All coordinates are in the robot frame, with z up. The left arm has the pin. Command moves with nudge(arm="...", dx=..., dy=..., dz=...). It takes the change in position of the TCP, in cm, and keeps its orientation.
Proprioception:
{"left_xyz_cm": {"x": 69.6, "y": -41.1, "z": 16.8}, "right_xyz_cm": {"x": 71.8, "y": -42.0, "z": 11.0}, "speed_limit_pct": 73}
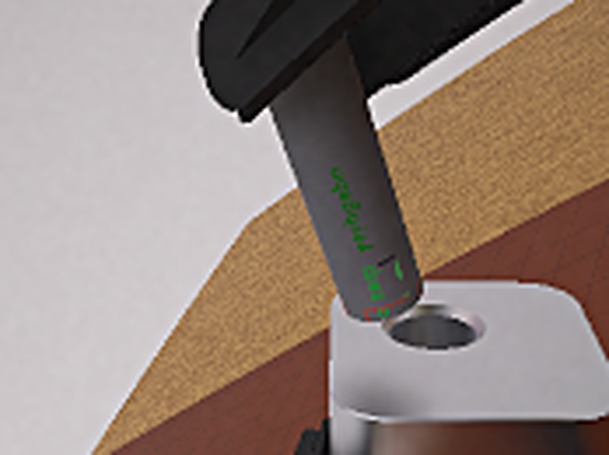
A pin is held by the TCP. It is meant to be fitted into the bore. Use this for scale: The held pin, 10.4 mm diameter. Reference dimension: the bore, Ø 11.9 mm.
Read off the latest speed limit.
73%
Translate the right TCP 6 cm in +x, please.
nudge(arm="right", dx=6.0, dy=0.0, dz=0.0)
